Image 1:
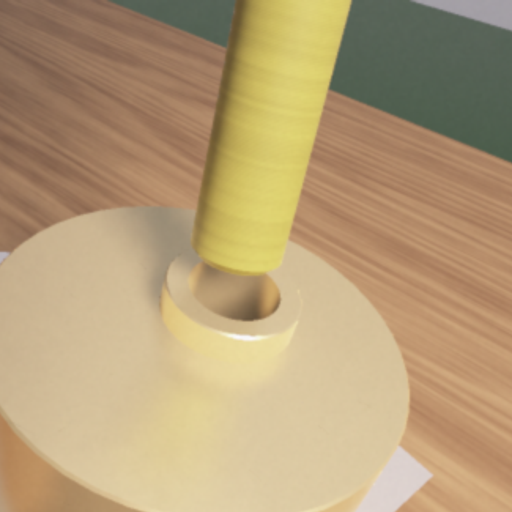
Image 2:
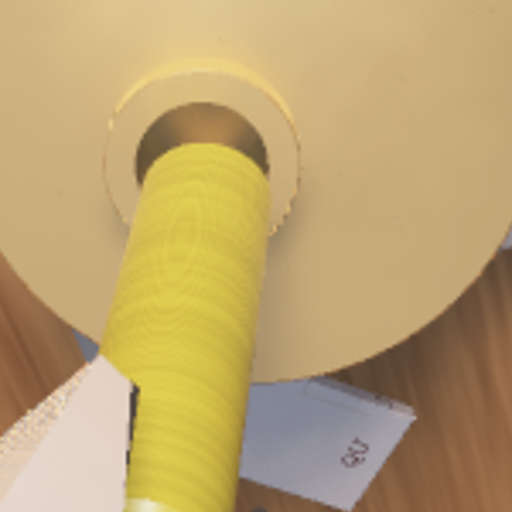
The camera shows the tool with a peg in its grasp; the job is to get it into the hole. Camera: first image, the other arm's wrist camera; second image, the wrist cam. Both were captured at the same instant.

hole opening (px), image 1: (235, 288)
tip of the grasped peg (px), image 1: (234, 259)
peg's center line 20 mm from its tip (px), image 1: (255, 167)
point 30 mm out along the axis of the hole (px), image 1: (271, 169)
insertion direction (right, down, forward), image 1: [-0.27, 0.67, 0.69]
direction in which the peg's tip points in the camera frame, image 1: [-0.23, 0.82, 0.52]
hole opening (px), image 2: (202, 168)
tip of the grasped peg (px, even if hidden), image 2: (208, 193)
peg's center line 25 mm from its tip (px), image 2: (189, 289)
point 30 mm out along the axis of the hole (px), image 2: (196, 236)
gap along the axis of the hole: 6.9 mm
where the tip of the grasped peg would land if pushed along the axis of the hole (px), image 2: (209, 179)
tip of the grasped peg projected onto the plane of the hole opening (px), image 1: (227, 283)
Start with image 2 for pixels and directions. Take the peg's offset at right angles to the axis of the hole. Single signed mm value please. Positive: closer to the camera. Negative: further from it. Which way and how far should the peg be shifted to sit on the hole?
1.7
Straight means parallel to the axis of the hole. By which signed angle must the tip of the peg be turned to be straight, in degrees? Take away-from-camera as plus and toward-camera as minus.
+13°
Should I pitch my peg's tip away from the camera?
Yes.
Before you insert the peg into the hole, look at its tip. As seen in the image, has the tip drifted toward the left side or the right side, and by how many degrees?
The right side, 4 degrees
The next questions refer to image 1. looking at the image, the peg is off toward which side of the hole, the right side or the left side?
the left side
